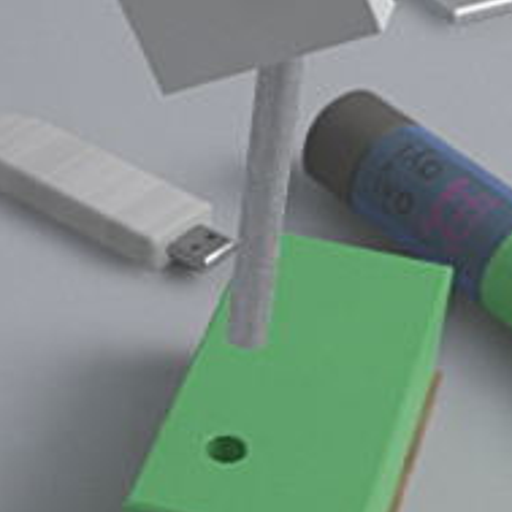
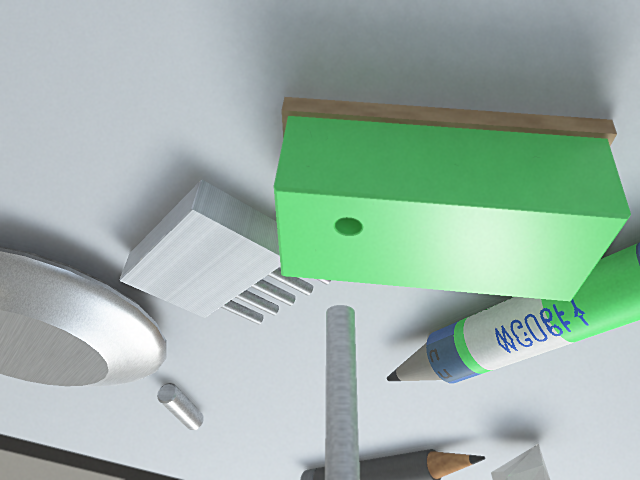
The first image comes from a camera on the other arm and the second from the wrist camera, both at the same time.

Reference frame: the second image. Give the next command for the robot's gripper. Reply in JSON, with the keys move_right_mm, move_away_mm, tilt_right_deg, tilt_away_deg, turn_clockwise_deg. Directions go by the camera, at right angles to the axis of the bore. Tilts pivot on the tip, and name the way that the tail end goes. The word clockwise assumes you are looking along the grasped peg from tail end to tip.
{"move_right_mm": 0.0, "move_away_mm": -1.0, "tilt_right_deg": -5, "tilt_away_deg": 0, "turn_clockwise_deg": 0}
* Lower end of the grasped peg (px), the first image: (246, 337)
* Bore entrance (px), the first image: (225, 448)
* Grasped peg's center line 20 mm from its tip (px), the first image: (266, 180)
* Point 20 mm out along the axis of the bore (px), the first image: (240, 313)
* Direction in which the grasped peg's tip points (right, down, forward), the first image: [-0.01, 0.80, 0.60]
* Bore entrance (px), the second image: (348, 226)
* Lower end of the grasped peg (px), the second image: (340, 312)
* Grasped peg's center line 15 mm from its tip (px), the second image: (341, 403)
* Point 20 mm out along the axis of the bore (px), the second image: (339, 326)
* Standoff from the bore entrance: 17 mm
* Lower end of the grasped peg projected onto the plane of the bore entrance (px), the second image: (347, 230)
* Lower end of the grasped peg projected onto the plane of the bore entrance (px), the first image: (233, 450)
